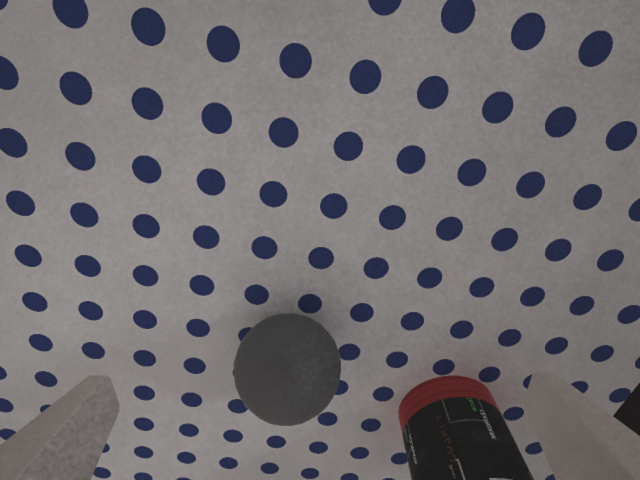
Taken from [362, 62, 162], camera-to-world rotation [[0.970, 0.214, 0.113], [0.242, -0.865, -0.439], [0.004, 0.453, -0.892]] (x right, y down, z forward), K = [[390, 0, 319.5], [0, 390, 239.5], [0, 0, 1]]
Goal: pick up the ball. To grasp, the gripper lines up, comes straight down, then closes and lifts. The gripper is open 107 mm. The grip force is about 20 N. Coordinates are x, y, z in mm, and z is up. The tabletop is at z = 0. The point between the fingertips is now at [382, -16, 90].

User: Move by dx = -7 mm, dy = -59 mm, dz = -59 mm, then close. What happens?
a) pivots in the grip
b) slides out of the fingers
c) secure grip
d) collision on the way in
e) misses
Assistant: c
